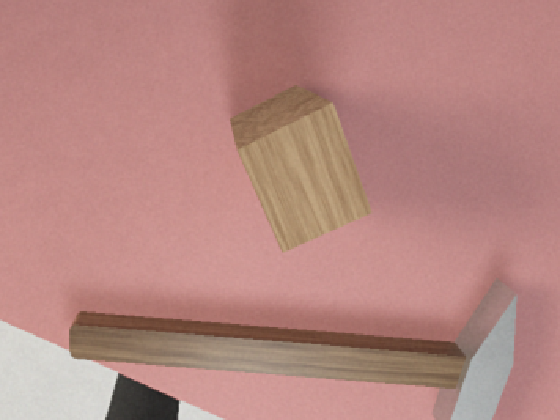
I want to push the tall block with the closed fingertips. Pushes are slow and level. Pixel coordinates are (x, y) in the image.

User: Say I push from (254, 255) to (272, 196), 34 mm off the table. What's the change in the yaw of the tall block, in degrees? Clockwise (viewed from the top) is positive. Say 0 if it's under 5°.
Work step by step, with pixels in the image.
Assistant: In the image, it goes mostly up.
The center of mass is at (290, 158). Projected to the push's height, it's at (286, 153).
The push's line passes through the center of mass.
Pushing up, through the center of mass, slides it with almost no turn.
Answer: 0
